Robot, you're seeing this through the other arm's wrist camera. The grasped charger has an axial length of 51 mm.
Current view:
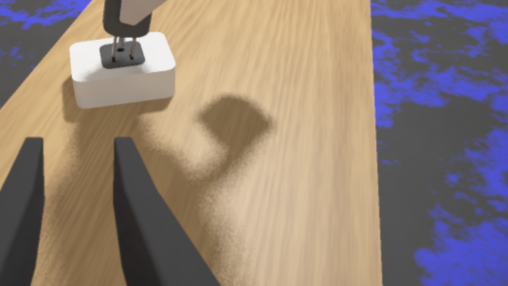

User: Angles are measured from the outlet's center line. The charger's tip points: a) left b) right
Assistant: a
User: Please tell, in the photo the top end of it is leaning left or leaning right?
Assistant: right
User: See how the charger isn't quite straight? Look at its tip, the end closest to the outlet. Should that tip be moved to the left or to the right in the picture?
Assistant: Right
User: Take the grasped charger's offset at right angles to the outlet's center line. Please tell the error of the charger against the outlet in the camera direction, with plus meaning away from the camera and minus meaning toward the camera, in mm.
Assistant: -11 mm
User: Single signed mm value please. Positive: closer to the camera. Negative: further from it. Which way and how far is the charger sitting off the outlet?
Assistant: 11
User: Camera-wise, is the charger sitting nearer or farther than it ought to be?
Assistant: nearer
